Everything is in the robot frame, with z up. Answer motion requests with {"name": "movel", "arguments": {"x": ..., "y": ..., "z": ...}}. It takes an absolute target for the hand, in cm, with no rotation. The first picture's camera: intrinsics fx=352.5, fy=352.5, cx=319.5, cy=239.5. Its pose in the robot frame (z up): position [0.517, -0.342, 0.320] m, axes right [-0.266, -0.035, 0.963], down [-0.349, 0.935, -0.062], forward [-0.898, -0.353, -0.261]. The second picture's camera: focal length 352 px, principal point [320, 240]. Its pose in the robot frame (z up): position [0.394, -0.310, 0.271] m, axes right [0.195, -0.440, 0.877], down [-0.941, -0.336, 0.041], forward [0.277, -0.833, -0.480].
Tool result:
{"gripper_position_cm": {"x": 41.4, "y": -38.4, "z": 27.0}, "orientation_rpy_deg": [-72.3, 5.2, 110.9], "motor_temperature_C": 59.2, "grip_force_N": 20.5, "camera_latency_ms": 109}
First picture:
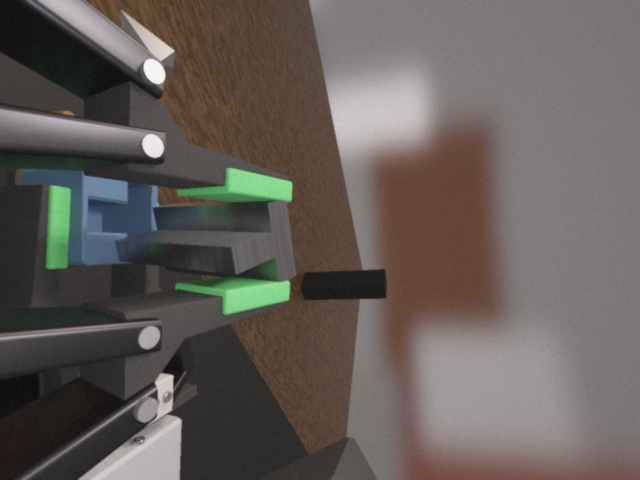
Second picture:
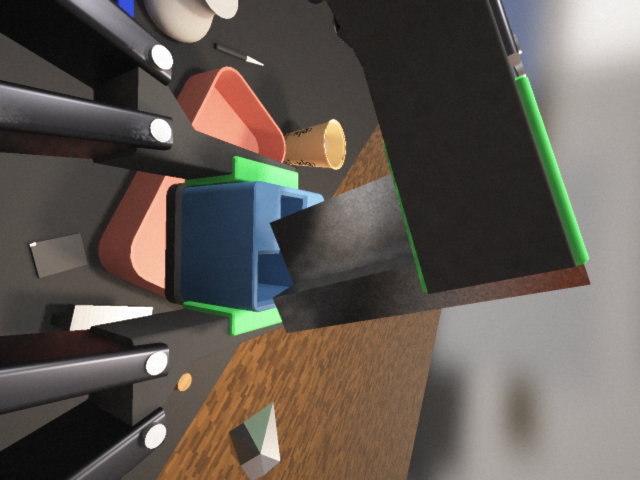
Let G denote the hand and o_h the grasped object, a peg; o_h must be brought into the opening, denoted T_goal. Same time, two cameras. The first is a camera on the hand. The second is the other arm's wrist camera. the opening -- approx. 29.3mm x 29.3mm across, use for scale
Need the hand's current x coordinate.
41.4
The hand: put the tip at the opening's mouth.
{"name": "movel", "arguments": {"x": 42.1, "y": -39.1, "z": 26.3}}
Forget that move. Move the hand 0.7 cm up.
{"name": "movel", "arguments": {"x": 41.4, "y": -38.4, "z": 27.7}}
